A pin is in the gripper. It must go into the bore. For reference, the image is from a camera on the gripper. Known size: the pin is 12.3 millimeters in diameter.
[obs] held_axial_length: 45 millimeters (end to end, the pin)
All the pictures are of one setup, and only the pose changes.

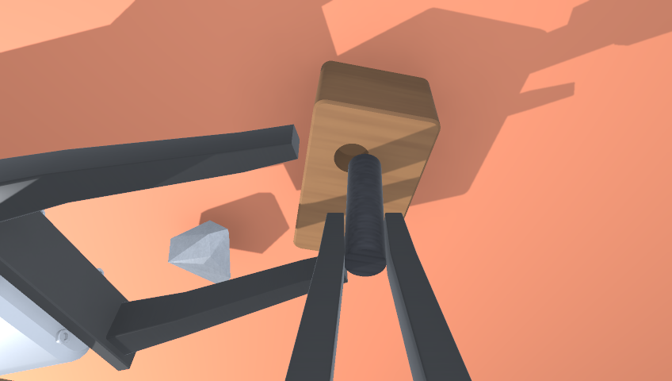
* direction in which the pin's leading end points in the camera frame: [0.05, -0.66, 0.75]

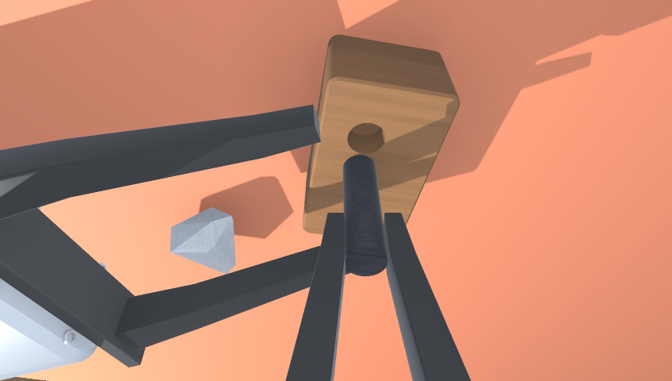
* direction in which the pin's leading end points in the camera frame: [0.00, -0.64, 0.77]

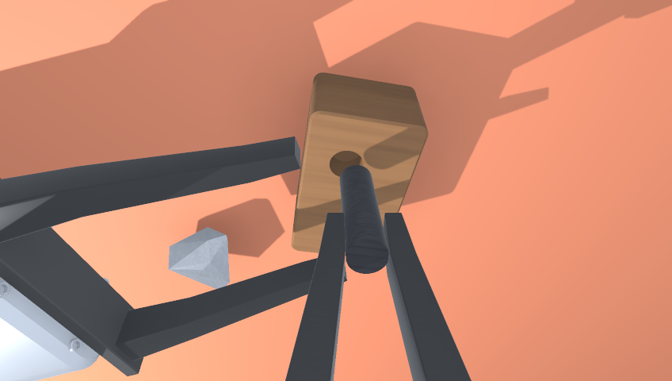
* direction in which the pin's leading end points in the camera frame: [-0.03, -0.51, 0.86]

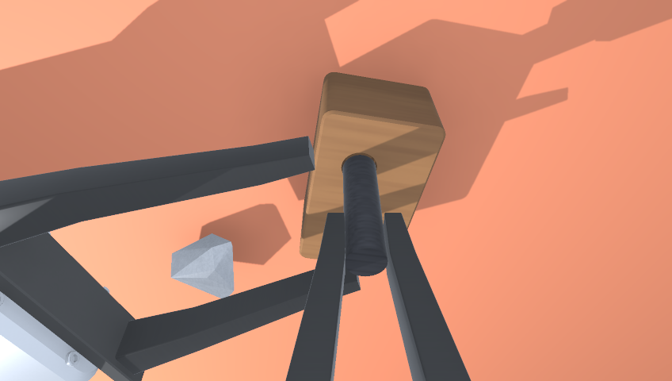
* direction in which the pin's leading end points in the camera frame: [0.00, -0.64, 0.77]

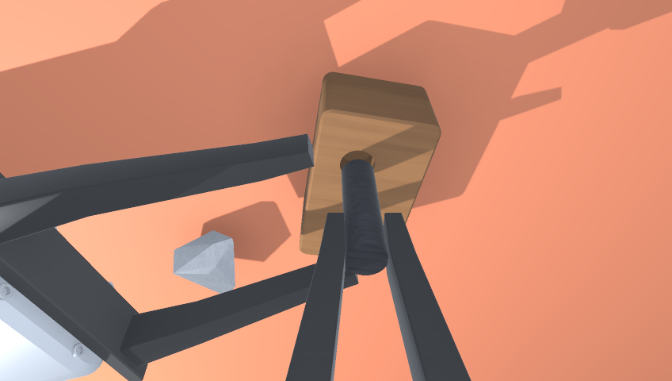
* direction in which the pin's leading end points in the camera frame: [-0.01, -0.59, 0.81]

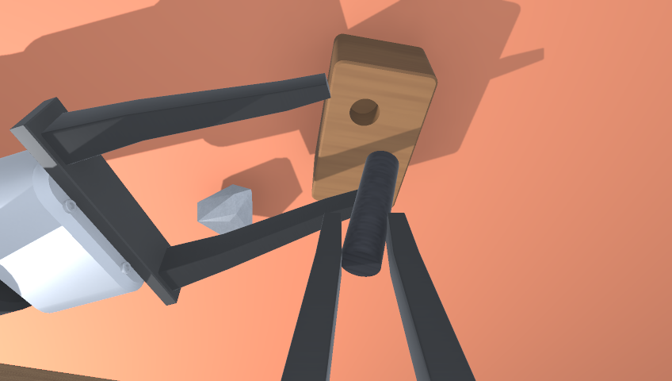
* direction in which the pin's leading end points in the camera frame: [0.22, -0.69, 0.69]

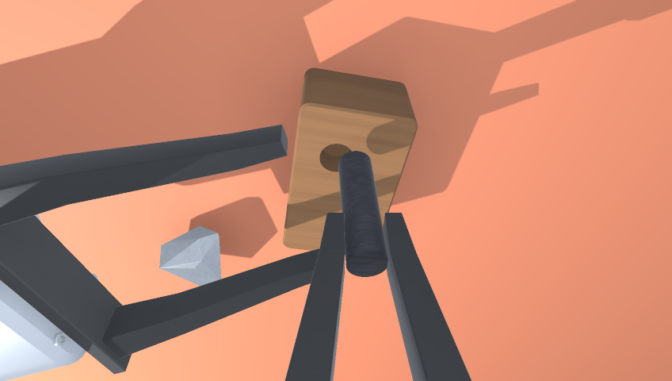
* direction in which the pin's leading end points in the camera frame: [-0.05, -0.69, 0.72]

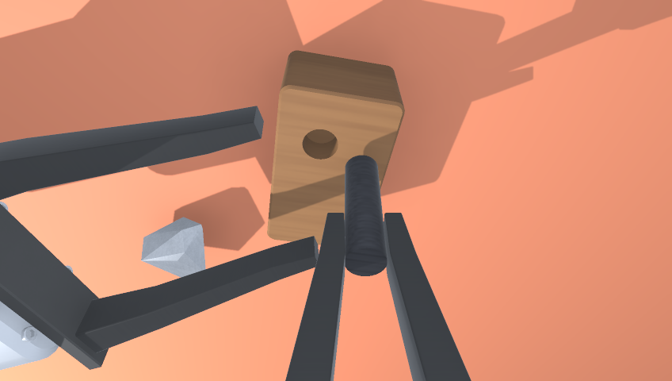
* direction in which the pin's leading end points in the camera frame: [0.02, -0.64, 0.77]
